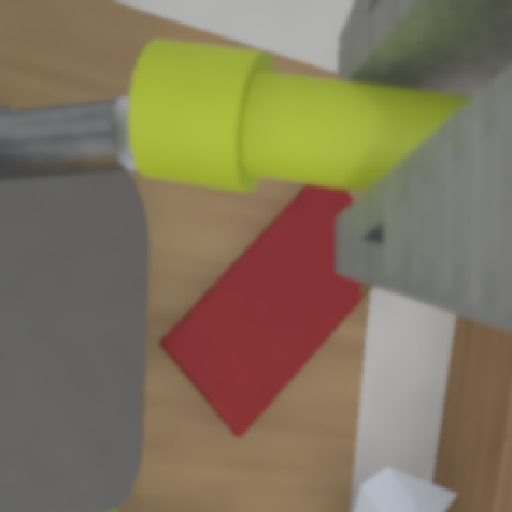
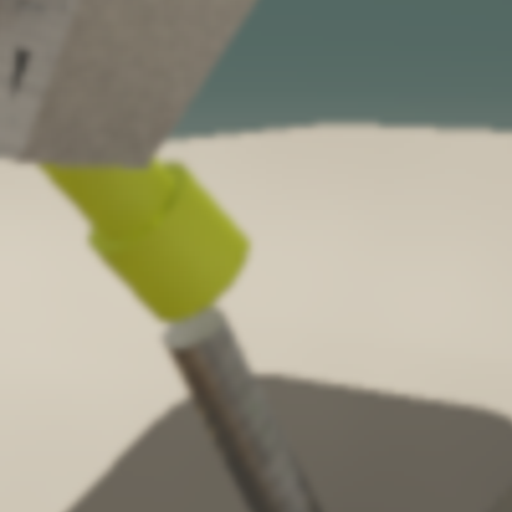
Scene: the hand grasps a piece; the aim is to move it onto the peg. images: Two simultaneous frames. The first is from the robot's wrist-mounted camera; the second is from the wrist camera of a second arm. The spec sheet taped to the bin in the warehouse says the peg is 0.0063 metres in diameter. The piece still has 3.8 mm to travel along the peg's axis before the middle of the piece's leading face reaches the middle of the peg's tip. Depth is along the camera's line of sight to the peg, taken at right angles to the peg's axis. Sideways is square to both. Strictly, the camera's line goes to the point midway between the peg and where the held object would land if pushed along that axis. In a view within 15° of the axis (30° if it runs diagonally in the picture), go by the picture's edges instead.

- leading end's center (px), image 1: (150, 109)
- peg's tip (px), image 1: (129, 134)
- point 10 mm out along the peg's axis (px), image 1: (225, 124)
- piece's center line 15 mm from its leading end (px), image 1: (313, 131)
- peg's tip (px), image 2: (192, 326)
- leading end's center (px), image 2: (202, 278)
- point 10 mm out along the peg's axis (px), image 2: (150, 241)
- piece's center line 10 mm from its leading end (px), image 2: (136, 205)
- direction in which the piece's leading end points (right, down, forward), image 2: [0.64, 0.61, 0.46]
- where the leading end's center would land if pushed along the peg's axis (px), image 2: (218, 310)
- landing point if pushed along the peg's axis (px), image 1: (114, 113)
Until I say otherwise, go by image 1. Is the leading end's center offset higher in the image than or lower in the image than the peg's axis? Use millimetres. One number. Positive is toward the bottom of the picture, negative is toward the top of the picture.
-1.8
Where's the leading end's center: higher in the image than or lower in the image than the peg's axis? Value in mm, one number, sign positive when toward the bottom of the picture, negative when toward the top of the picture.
-1.8
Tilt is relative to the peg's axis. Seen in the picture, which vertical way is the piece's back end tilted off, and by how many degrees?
Down, 12°
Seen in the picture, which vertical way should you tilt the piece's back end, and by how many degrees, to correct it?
Up, 12°
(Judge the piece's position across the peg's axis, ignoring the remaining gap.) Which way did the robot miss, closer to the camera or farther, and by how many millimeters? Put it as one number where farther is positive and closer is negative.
-2.1 mm
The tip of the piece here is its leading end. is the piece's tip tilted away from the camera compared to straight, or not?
no
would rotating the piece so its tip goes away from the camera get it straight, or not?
yes
